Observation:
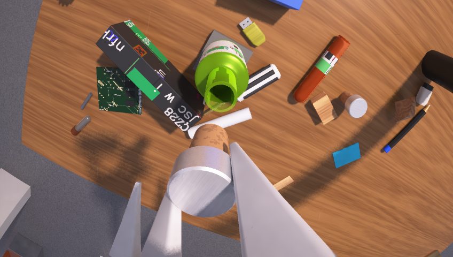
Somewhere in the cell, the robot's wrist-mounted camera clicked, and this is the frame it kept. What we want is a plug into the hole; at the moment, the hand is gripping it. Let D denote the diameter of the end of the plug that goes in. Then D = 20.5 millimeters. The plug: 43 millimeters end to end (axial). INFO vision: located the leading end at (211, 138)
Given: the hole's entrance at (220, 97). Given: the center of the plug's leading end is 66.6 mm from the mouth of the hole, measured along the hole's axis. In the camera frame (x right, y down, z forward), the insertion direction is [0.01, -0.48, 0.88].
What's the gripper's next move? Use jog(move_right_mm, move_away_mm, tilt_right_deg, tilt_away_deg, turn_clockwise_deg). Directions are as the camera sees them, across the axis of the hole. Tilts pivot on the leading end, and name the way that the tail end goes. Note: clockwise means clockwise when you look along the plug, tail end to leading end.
jog(4.2, 2.5, 2, -2, 0)
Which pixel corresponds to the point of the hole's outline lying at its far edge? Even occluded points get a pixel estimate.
(219, 109)
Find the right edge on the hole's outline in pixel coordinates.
(234, 98)
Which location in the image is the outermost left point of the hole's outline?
(207, 96)
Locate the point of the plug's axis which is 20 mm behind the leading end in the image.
(207, 161)
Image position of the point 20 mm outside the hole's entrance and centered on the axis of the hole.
(220, 107)
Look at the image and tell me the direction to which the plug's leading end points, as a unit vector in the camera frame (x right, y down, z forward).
[0.05, -0.50, 0.86]
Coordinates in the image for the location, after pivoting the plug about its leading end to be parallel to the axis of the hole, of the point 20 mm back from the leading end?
(209, 160)
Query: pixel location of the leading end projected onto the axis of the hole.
(218, 143)
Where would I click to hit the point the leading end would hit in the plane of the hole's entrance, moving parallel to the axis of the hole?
(215, 94)
